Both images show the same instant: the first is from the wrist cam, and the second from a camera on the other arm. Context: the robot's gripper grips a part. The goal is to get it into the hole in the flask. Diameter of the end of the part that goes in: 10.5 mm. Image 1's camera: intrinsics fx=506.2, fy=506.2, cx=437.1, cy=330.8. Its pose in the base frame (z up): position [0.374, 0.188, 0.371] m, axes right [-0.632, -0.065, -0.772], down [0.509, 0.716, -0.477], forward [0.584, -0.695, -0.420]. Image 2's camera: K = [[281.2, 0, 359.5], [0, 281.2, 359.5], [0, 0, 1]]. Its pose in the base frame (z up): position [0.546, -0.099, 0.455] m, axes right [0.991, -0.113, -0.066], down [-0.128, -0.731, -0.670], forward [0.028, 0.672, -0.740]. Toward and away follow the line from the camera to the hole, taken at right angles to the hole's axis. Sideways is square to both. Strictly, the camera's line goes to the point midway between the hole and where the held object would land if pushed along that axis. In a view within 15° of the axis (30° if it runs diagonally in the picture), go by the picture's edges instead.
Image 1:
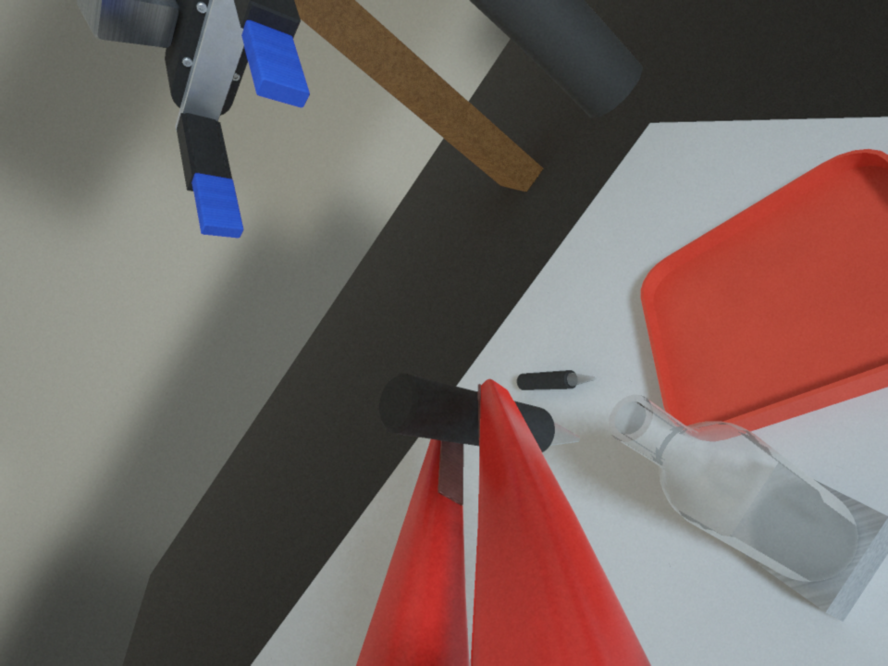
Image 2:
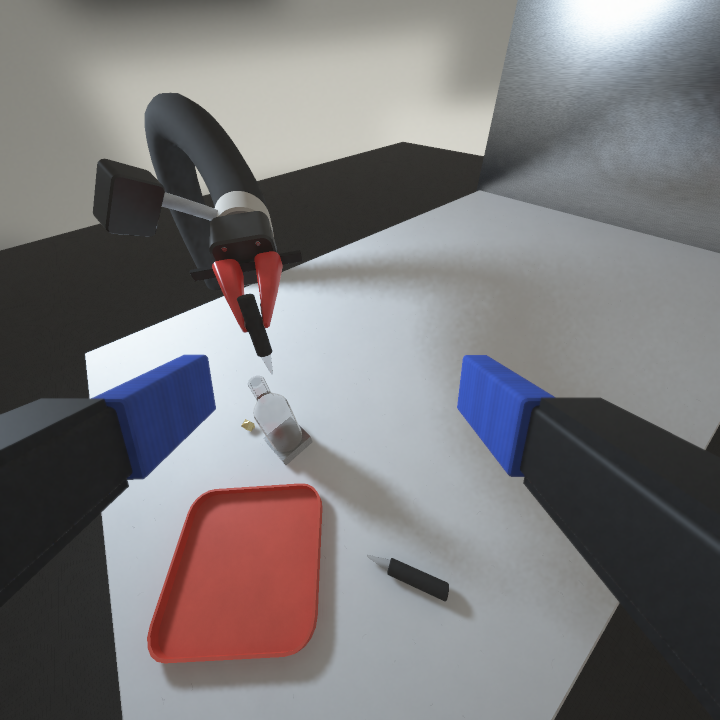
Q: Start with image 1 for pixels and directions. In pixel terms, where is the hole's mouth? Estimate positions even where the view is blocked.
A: [629, 417]
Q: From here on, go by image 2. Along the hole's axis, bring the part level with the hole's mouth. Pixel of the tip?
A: [273, 377]
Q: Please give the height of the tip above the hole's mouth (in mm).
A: 5.8
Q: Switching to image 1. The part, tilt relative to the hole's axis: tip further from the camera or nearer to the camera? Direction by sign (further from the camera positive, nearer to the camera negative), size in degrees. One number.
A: 16
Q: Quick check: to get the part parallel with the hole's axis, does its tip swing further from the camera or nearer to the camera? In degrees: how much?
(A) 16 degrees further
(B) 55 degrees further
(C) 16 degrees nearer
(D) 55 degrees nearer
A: C
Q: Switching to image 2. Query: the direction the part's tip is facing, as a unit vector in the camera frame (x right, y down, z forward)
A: [0.14, 0.86, 0.49]
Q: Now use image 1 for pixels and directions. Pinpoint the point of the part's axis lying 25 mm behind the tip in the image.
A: [533, 430]
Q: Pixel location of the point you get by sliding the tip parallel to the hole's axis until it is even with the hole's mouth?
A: [588, 445]
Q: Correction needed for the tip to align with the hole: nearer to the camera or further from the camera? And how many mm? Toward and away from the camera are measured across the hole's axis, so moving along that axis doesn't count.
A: 9.0 mm nearer
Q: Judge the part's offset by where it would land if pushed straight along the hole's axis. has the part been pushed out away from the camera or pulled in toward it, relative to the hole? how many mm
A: pushed out away from the camera, 9.0 mm
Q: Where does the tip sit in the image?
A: [577, 438]
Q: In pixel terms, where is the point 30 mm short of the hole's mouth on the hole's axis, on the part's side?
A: [570, 378]
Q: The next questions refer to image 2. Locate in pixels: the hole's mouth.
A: [256, 381]
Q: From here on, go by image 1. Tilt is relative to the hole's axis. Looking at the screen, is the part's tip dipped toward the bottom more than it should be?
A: No
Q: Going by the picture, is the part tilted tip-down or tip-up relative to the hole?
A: tip-up
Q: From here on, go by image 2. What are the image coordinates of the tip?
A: [272, 373]
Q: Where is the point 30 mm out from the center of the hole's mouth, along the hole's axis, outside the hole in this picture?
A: [245, 362]
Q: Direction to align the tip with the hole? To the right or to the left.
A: left
